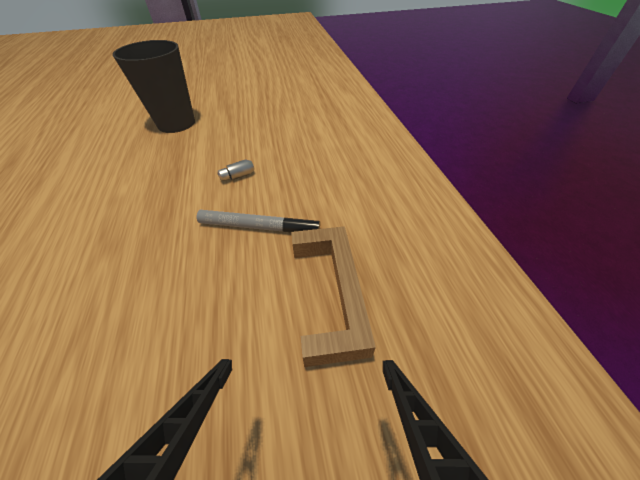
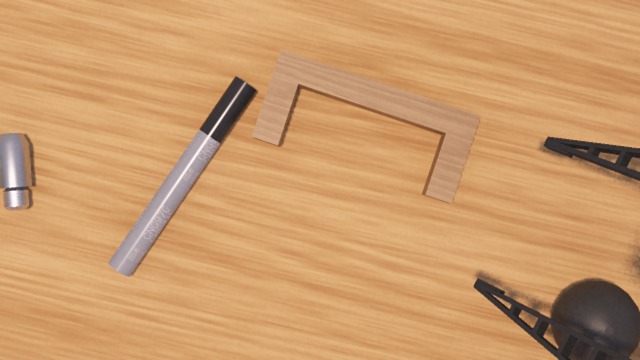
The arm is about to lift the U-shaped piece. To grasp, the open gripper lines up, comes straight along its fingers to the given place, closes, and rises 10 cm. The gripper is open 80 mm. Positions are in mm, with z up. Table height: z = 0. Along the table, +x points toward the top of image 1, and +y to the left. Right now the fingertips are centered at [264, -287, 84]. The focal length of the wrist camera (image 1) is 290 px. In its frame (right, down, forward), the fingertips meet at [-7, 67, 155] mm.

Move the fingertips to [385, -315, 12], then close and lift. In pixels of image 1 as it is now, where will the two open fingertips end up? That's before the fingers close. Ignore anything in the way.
[301, 261] and [382, 261]

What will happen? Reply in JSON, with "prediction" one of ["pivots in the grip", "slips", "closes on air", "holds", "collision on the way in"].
{"prediction": "holds"}

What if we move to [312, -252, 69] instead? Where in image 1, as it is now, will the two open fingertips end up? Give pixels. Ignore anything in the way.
[200, 299] and [317, 299]

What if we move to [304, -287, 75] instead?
[247, 304] and [371, 304]

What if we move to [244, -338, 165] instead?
[327, 341] and [619, 342]

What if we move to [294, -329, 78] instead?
[311, 315] and [441, 316]

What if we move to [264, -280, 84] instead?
[219, 364] and [369, 365]

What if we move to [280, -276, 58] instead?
[229, 351] and [355, 352]

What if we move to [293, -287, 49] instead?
[252, 336] and [368, 336]

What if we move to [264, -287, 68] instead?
[239, 373] and [378, 374]
